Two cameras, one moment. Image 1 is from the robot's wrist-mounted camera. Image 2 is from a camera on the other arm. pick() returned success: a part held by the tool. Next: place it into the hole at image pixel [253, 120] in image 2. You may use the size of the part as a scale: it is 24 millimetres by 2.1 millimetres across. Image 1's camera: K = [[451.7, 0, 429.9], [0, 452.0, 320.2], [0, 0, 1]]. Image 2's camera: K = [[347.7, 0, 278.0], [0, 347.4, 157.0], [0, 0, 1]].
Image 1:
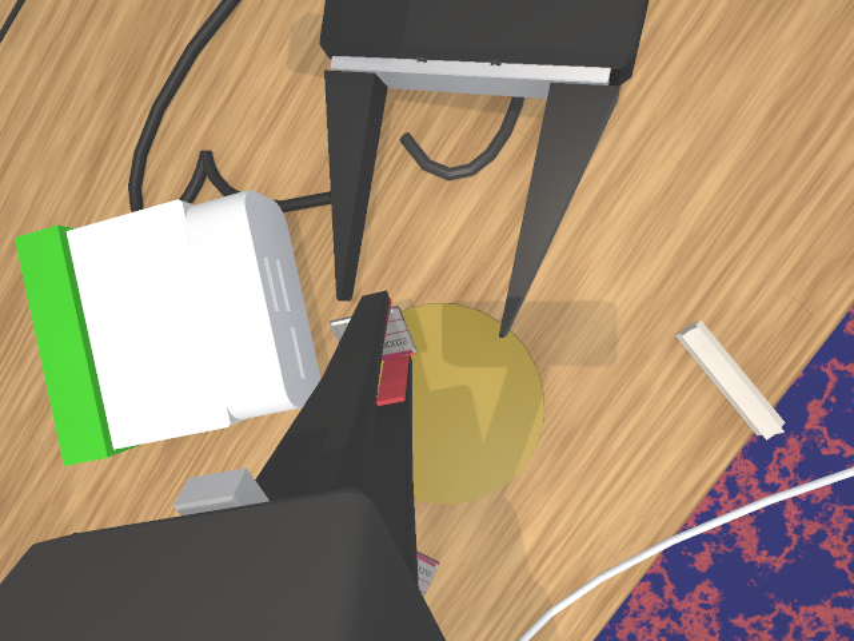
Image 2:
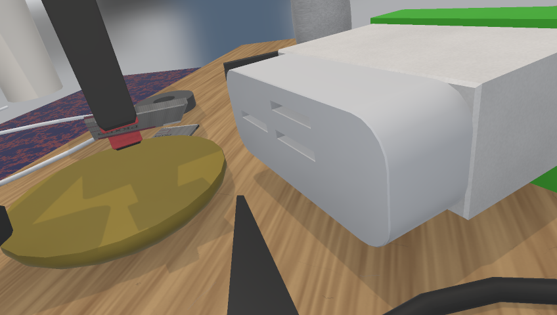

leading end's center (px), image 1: (340, 344)
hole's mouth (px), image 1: (297, 353)
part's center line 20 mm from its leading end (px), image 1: (381, 335)
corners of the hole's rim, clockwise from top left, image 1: (290, 327), (293, 326), (304, 378), (301, 379)
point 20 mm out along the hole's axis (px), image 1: (336, 344)
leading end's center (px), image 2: (183, 110)
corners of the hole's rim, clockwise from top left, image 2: (240, 109), (266, 124), (267, 132), (242, 117)
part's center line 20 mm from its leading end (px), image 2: (126, 122)
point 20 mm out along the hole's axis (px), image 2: (208, 136)
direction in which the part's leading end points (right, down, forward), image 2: [0.88, -0.25, 0.40]
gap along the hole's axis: 26.4 mm
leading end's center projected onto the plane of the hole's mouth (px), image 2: (246, 91)
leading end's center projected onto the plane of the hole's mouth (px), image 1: (285, 356)
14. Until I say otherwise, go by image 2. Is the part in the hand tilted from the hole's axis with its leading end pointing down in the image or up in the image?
down
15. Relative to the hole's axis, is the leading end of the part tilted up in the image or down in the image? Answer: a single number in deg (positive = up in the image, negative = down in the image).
-6
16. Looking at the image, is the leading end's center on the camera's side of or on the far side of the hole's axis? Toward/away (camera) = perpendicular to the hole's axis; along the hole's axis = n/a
camera's side
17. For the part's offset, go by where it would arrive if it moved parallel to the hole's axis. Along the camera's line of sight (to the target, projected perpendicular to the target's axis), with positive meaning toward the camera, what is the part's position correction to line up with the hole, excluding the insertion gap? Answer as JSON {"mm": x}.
{"mm": -4.0}
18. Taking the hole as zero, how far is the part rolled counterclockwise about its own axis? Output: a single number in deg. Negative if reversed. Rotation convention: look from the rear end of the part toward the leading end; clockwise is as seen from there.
+31
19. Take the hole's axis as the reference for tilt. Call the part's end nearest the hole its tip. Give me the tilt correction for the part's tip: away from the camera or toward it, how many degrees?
Toward the camera, 2°
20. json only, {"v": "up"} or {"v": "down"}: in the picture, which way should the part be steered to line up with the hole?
{"v": "down"}
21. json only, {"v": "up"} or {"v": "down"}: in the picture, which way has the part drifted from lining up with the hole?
{"v": "up"}
